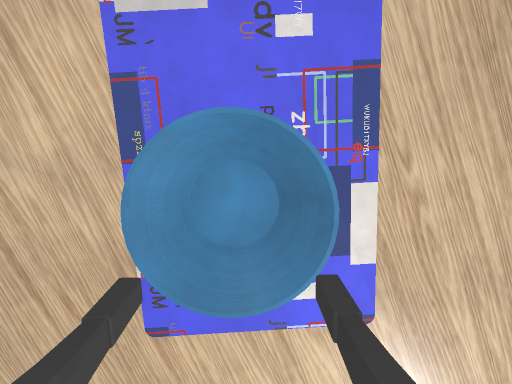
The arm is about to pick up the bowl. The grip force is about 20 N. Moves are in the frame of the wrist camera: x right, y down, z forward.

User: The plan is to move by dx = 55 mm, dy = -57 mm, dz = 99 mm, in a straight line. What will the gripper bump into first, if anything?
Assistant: Nothing

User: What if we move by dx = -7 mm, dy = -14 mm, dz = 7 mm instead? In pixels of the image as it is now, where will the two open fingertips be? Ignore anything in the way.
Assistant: (133, 255) and (298, 252)

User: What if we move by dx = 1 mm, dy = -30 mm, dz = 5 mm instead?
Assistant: (147, 222) and (314, 220)

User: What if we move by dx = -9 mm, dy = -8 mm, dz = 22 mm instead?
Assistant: (141, 260) and (289, 258)

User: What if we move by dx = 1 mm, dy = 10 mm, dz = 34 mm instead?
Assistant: (167, 288) and (305, 285)

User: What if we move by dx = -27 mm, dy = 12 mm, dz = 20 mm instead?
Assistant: (105, 300) and (255, 297)

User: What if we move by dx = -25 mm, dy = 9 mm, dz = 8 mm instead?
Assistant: (95, 302) and (259, 299)

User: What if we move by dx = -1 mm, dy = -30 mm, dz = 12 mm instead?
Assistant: (149, 221) and (308, 219)

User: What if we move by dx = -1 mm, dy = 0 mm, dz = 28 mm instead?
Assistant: (161, 272) and (303, 270)
